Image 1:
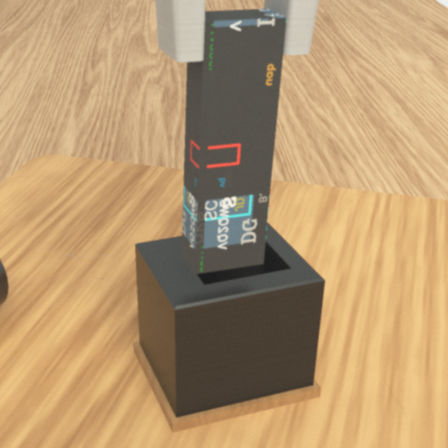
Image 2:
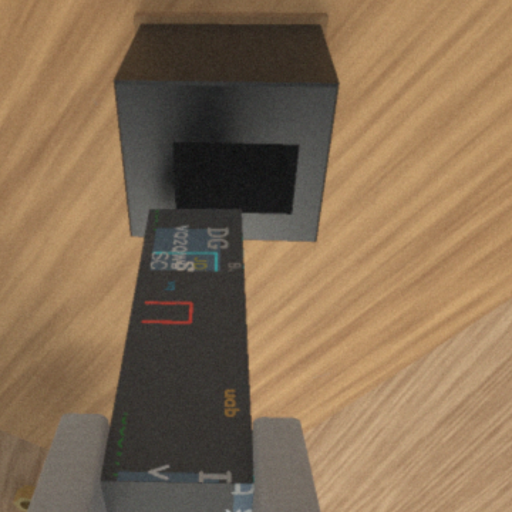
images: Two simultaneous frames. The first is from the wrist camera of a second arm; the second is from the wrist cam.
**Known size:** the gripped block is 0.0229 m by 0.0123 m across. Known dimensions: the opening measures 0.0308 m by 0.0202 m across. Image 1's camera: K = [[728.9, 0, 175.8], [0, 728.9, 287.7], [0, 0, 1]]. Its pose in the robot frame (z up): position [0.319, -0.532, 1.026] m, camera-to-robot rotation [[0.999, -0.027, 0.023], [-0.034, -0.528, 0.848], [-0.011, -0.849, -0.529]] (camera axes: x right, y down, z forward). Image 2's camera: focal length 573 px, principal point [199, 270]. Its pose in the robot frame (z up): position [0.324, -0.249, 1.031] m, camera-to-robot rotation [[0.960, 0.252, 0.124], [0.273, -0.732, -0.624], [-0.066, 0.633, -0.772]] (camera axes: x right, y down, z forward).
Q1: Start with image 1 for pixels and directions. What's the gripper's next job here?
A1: Shift the gripped block 5 mm to the right and 13 mm away from the viewer. Then guide it straight in.
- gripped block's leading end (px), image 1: [222, 259]
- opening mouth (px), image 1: [236, 262]
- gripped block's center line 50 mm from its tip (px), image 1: [231, 103]
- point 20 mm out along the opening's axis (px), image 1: [238, 208]
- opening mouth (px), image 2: [234, 179]
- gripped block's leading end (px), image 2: [195, 229]
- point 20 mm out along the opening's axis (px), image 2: [232, 224]
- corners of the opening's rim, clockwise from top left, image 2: [172, 141], [299, 144], [292, 214], [175, 211]
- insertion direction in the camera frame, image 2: [0.07, -0.63, 0.77]
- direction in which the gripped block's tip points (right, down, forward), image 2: [0.03, -0.63, 0.77]
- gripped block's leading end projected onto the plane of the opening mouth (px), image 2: [197, 211]
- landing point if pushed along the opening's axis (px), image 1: [221, 281]
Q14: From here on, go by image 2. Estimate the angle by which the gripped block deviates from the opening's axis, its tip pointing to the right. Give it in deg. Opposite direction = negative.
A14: -2
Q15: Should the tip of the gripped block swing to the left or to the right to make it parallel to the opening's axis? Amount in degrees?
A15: right, 2°
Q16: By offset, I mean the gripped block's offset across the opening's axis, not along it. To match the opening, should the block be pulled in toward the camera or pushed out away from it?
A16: Pulled in
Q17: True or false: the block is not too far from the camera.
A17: False
